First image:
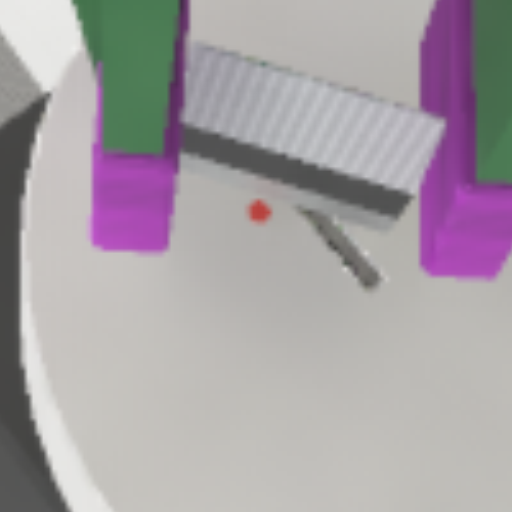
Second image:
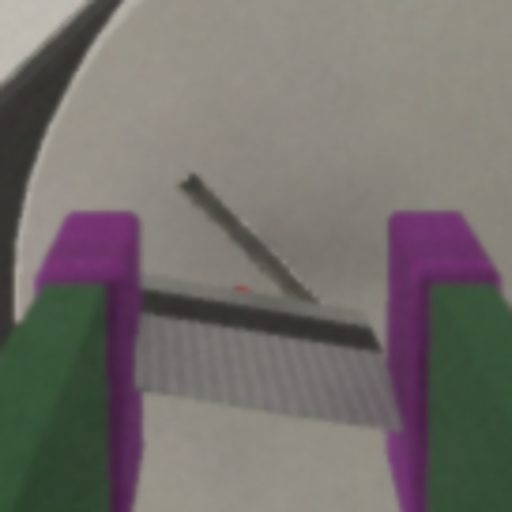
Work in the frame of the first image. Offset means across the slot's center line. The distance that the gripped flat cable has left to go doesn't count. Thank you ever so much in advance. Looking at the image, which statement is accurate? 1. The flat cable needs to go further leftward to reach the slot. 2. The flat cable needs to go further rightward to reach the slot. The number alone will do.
2

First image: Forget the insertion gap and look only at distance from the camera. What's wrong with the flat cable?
Too close to the camera.

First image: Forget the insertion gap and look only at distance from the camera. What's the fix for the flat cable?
Move it away from the camera.

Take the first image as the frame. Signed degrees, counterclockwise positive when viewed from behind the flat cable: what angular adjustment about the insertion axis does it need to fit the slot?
-35.2

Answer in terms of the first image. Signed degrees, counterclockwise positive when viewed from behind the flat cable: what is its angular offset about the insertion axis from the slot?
+35.2

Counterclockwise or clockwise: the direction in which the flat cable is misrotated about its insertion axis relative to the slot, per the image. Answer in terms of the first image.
counterclockwise

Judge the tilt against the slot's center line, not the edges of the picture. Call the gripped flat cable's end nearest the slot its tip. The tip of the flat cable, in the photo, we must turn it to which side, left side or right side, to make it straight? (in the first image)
right

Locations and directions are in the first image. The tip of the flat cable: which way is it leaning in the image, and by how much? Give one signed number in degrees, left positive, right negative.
3.1°

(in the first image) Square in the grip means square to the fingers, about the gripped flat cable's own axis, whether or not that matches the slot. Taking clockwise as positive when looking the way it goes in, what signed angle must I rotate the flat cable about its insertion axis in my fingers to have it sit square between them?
-11.8°

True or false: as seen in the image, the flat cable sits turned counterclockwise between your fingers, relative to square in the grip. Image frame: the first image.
False

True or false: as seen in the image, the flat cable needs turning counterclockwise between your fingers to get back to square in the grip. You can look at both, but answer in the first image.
True
